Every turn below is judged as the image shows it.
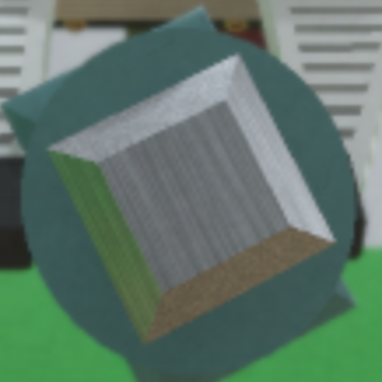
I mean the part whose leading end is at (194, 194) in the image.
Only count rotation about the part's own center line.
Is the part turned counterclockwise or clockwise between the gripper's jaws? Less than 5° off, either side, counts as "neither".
Counterclockwise

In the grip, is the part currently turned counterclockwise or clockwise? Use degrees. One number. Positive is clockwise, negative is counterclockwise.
-26

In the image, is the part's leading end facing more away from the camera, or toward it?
Toward
